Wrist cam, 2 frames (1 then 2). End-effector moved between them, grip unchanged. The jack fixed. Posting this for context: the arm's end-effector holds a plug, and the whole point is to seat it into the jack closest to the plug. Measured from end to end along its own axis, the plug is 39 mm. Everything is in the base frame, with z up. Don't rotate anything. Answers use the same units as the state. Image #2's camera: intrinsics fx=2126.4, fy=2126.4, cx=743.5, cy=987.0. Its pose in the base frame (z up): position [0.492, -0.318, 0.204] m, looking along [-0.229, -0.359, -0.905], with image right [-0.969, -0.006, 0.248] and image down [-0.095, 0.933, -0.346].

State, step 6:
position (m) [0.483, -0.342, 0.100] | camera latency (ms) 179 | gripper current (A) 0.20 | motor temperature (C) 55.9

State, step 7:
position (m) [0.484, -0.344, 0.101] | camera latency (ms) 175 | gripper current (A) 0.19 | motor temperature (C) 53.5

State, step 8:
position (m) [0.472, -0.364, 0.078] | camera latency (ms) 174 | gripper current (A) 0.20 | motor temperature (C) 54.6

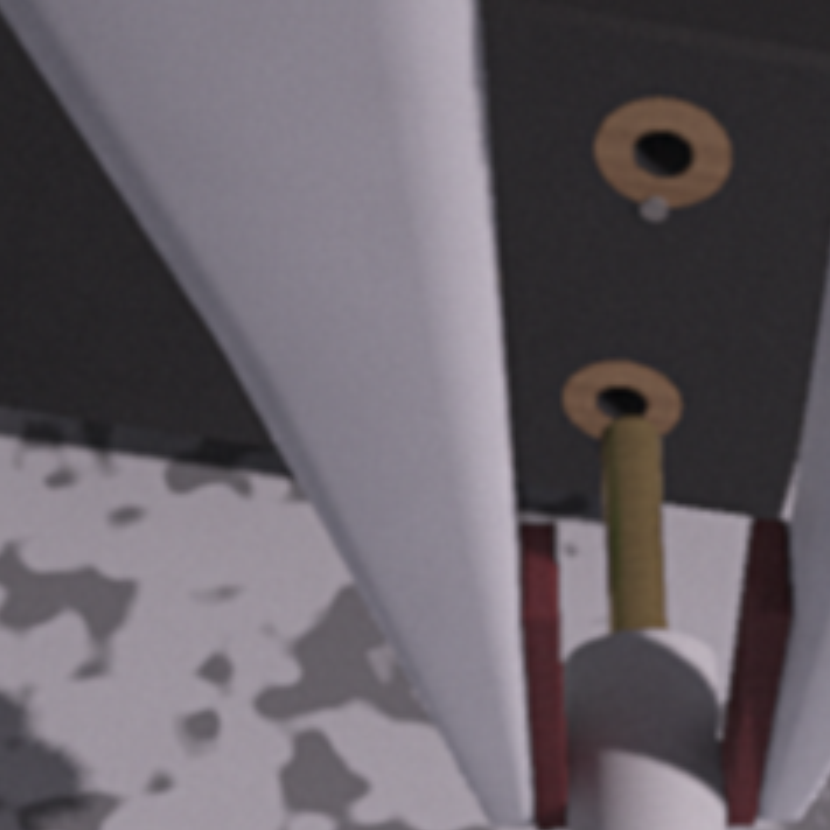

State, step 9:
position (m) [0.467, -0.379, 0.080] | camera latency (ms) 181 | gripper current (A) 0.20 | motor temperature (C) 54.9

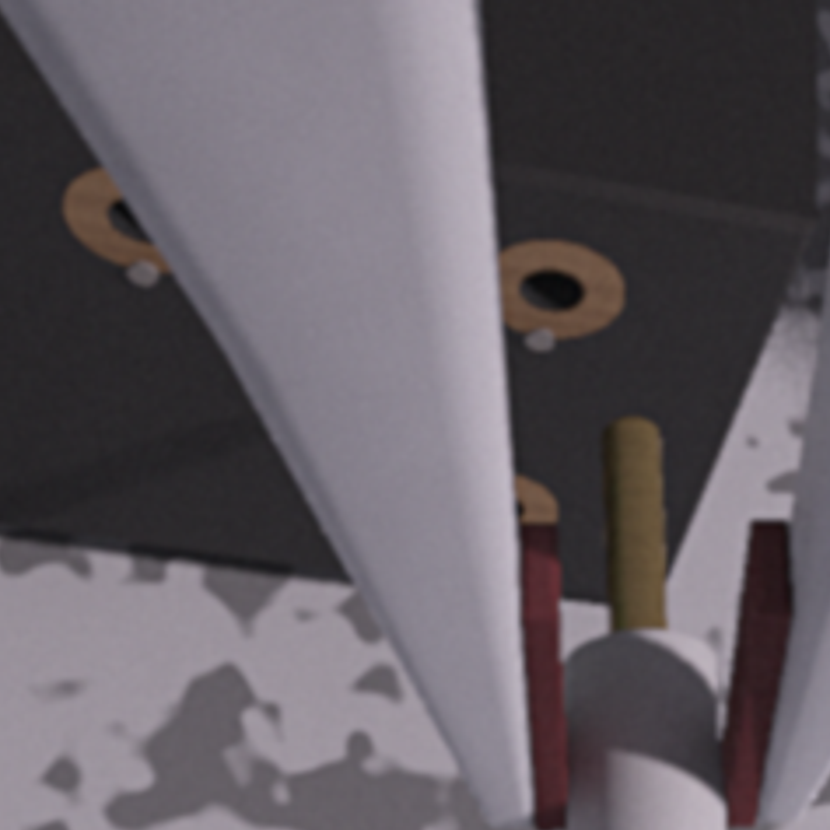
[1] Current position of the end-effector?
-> [0.467, -0.379, 0.080]
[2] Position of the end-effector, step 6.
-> [0.483, -0.342, 0.100]
